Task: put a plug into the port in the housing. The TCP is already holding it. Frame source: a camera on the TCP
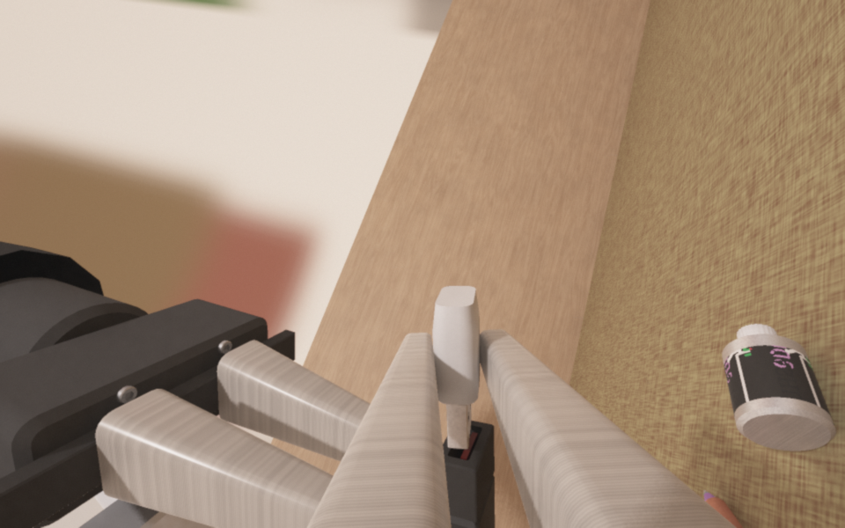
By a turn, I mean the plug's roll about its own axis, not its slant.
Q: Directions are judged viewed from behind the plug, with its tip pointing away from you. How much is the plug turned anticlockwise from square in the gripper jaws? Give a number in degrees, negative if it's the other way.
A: -11.0
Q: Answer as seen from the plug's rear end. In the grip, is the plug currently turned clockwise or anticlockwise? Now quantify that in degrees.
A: clockwise, 11.0°
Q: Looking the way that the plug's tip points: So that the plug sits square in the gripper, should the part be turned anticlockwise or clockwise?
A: anticlockwise
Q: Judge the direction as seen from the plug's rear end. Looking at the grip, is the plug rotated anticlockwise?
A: no
